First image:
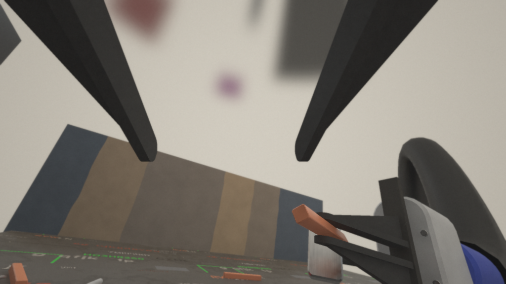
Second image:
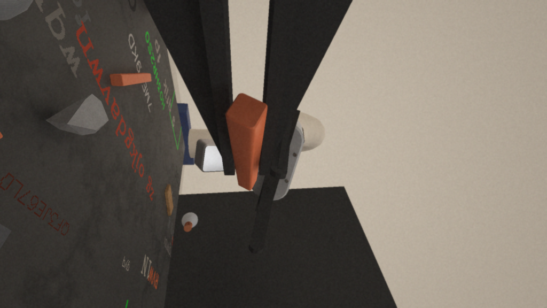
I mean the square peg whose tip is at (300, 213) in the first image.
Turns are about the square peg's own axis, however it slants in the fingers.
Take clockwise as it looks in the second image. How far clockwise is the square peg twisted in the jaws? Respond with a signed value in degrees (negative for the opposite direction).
27
